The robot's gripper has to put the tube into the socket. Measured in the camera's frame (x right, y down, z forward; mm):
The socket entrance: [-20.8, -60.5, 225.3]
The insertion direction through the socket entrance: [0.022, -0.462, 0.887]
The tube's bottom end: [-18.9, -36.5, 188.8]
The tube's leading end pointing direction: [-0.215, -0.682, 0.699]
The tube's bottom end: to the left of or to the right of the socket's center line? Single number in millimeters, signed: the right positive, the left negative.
+3
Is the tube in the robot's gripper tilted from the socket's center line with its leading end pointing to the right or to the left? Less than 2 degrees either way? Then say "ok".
Left
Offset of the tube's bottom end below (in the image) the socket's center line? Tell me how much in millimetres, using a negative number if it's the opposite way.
+4
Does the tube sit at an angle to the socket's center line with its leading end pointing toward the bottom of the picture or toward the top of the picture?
Up
